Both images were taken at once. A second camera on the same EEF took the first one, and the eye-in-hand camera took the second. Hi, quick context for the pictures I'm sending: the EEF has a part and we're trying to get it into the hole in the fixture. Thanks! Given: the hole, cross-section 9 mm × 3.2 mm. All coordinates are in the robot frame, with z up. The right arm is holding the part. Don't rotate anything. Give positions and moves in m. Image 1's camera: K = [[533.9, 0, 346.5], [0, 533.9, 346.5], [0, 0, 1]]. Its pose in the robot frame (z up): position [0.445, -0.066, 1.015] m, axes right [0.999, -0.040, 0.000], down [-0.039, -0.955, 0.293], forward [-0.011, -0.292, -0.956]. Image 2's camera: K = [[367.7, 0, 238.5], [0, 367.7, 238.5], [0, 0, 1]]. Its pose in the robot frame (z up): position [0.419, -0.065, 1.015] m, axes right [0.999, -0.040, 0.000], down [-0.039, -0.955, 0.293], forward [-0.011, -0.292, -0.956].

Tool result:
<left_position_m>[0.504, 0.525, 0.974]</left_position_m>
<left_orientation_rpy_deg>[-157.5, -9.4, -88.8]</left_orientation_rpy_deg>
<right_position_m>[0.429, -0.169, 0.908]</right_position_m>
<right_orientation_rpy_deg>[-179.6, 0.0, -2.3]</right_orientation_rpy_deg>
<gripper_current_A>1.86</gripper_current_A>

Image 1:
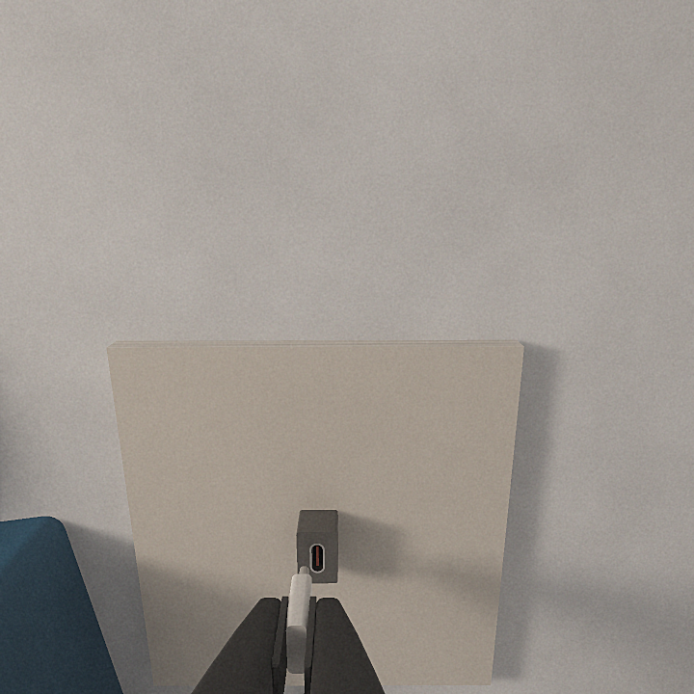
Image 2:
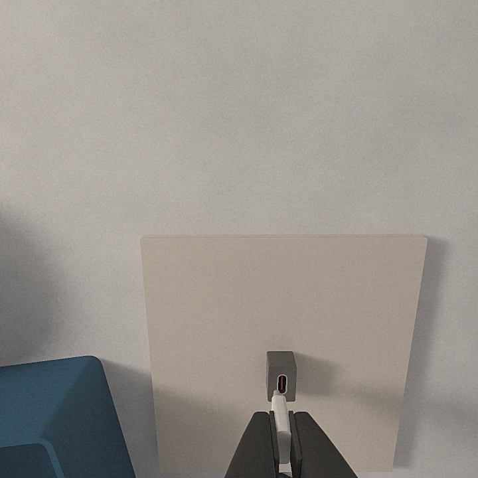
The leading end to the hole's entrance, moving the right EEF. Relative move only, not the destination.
[0.003, 0.001, -0.007]
